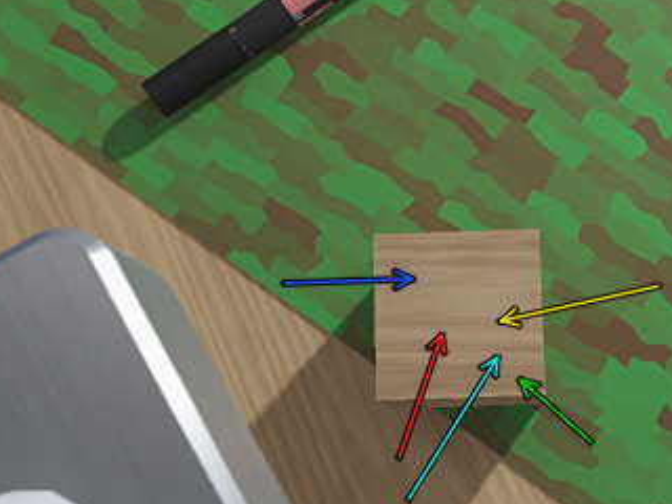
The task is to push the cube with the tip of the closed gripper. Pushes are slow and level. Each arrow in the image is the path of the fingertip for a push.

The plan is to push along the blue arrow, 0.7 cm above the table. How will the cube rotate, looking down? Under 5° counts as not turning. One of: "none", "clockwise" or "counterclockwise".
clockwise

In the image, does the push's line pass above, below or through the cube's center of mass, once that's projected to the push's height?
Above it

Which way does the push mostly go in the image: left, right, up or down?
right

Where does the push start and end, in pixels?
From (283, 283) to (411, 278)
